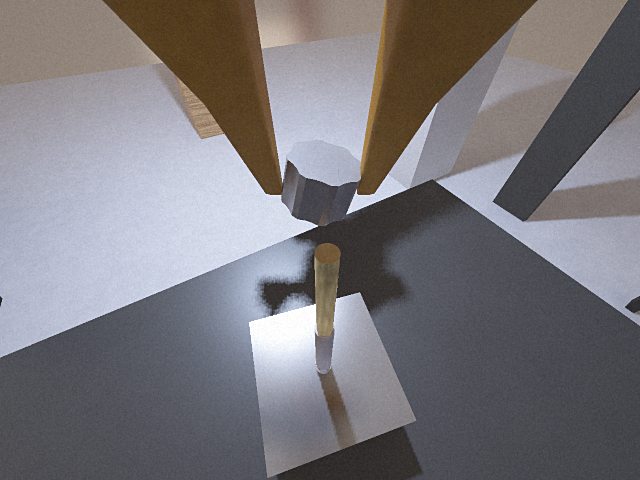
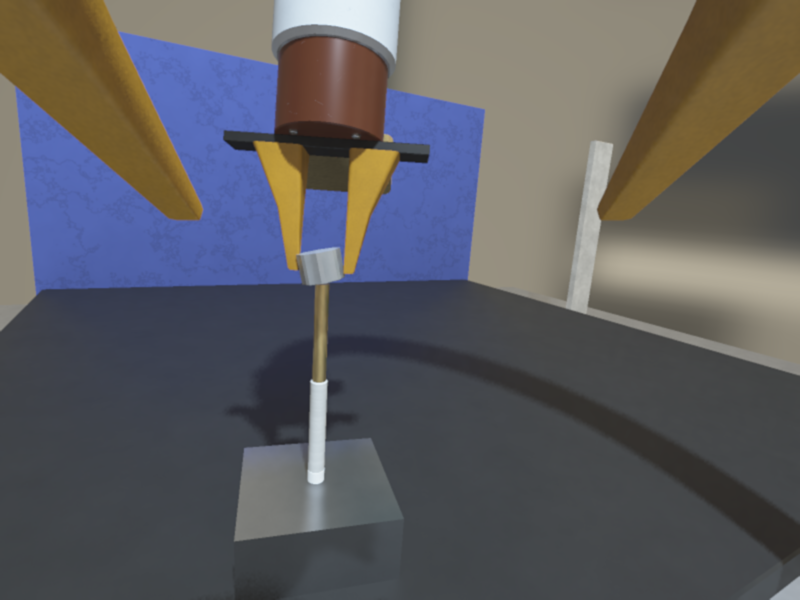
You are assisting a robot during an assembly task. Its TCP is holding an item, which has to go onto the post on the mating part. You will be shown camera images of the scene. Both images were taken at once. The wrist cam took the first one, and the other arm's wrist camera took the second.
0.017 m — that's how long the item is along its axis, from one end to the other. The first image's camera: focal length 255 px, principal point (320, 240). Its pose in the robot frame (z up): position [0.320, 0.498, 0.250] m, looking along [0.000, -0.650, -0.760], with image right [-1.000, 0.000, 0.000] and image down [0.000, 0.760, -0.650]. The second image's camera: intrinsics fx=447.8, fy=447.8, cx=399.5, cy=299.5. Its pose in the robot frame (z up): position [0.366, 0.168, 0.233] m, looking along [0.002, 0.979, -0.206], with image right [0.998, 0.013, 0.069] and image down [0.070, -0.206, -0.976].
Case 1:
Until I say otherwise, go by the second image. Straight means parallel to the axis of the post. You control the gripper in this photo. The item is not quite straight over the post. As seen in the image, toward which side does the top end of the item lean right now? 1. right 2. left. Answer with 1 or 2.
2
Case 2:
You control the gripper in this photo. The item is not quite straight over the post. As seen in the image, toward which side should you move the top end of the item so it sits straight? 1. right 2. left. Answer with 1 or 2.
1
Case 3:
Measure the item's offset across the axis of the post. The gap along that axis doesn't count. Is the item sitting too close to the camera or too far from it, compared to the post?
Too close
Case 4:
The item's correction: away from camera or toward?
Away from the camera.
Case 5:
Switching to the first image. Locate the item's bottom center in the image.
(315, 201)
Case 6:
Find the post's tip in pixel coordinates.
(327, 253)
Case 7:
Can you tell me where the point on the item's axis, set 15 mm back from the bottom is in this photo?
(324, 167)
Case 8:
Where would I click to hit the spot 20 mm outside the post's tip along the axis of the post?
(329, 209)
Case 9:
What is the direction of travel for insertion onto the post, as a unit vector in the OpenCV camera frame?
[0.00, 0.65, 0.76]
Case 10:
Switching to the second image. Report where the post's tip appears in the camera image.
(322, 283)
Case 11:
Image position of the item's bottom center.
(323, 280)
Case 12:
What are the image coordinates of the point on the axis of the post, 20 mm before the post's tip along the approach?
(323, 252)
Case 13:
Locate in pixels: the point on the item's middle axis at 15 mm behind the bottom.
(318, 255)
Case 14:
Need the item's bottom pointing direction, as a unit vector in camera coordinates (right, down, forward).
[0.15, 0.97, 0.21]
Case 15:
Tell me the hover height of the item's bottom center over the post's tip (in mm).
5.7 mm
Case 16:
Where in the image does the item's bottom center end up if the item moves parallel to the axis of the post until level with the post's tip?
(323, 290)
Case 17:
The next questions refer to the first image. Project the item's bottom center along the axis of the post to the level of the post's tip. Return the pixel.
(315, 212)
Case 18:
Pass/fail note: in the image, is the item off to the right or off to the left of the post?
Off to the left
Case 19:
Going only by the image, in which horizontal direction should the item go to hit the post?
Rightward
